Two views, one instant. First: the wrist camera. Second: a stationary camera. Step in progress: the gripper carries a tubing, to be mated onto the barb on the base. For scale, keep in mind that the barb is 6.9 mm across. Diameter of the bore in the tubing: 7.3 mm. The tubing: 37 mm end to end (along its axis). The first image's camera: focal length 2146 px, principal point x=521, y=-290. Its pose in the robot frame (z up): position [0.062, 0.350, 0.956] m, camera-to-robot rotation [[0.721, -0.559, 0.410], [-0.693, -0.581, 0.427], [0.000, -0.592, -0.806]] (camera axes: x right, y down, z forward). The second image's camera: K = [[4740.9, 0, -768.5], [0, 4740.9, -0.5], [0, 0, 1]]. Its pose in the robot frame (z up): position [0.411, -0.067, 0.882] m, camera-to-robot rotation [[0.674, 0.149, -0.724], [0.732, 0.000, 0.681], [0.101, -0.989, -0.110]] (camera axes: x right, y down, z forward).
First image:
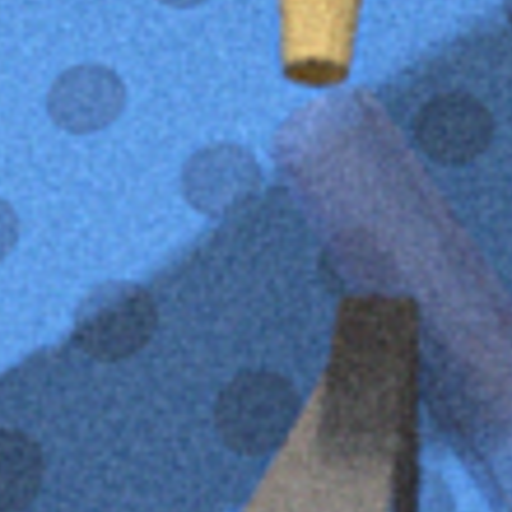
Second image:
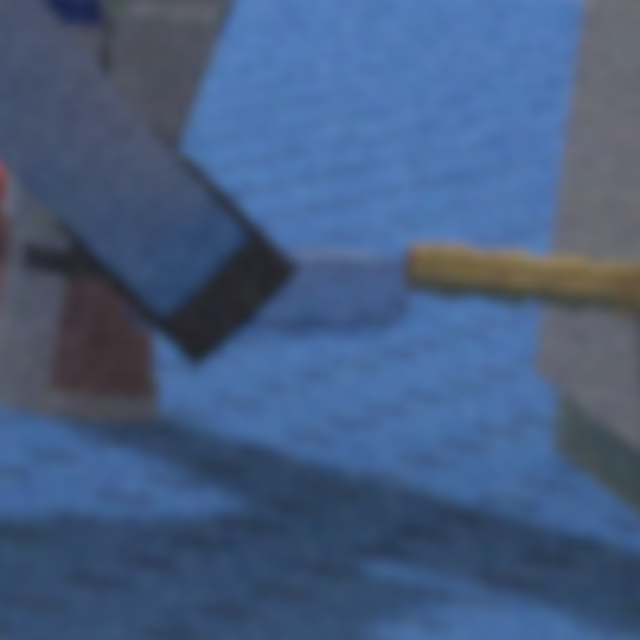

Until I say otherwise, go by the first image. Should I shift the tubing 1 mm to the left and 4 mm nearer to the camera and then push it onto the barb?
Not yet. Tilt the tubing's rear end 33° to the left and 5° further from the camera, pivoting on its leading end. Then make that move, and push it straight on.
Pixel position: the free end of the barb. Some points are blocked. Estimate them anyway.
x=315, y=72
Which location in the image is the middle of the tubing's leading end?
x=319, y=123
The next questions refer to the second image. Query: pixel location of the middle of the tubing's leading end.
x=382, y=295
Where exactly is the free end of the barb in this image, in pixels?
x=408, y=267
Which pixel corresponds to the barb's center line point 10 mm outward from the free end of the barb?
x=323, y=258
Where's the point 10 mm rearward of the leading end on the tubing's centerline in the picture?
x=321, y=294
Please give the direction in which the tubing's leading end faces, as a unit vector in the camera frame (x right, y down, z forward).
[0.84, 0.04, 0.54]
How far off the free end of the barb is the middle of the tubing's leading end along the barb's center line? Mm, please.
3 mm
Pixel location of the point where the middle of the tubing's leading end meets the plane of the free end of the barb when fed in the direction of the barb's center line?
x=404, y=297
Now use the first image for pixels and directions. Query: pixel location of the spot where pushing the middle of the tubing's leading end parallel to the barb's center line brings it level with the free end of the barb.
x=321, y=93
